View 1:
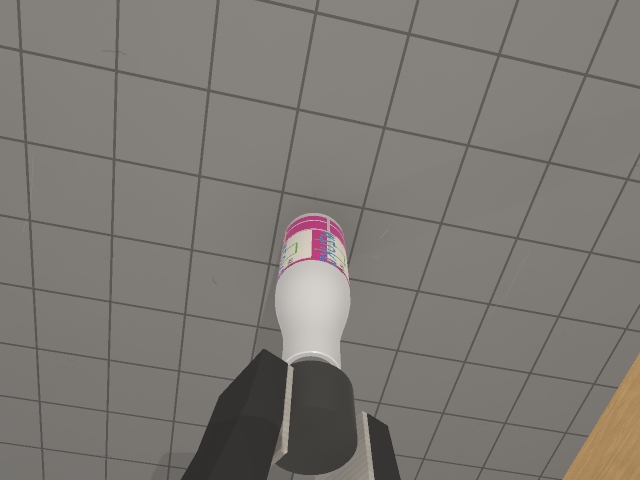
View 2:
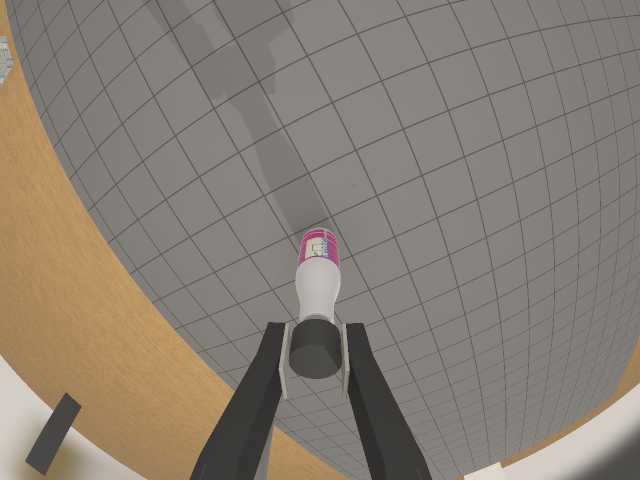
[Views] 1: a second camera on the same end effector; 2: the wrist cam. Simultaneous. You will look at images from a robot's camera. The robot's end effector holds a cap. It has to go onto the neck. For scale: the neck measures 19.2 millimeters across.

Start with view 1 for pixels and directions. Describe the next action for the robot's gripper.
It's lined up and straight, so slide it straight on.
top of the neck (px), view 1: (310,376)
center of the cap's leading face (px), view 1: (311,393)
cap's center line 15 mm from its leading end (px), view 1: (310,432)
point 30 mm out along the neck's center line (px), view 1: (309,454)
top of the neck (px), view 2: (316,326)
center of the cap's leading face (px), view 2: (316,336)
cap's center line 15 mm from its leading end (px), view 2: (315,357)
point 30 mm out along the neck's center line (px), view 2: (315,368)
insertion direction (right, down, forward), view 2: [0.00, -0.43, 0.90]
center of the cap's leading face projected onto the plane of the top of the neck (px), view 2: (316,326)
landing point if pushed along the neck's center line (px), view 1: (311,375)

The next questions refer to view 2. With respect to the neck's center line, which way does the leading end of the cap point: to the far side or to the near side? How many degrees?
far side, 0.1 deg
